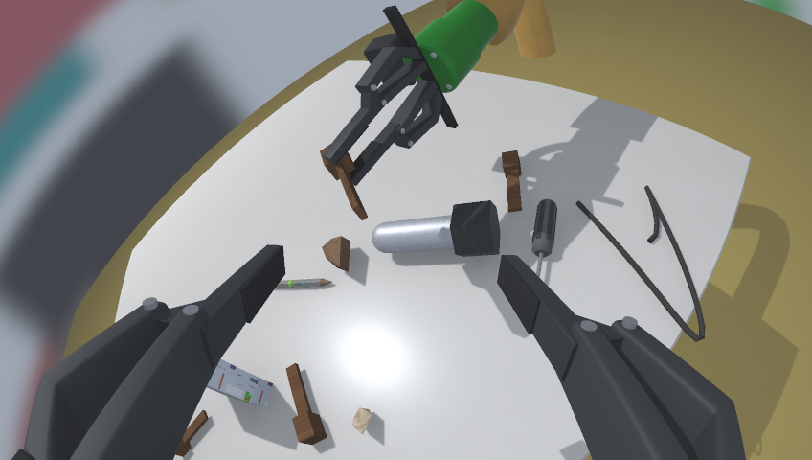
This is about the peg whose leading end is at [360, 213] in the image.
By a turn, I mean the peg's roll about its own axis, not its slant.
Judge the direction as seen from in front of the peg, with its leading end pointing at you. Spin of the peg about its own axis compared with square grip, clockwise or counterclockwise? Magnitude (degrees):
4° clockwise
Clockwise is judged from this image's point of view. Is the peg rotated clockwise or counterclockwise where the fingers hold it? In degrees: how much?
4° clockwise
